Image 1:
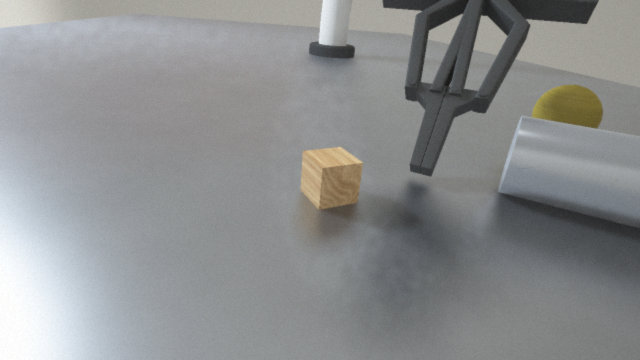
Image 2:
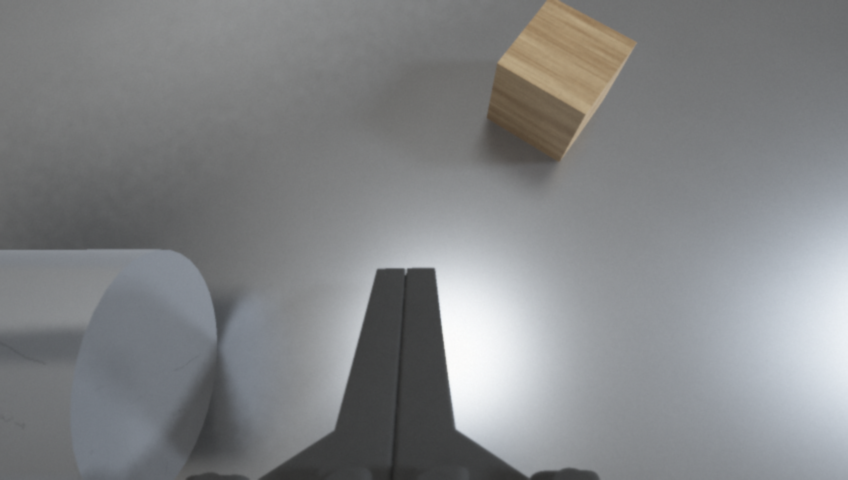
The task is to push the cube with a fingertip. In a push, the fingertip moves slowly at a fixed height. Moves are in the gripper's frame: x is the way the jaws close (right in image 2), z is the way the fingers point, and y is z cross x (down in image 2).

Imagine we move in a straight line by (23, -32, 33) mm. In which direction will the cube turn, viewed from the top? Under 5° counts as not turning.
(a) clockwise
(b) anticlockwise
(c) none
a
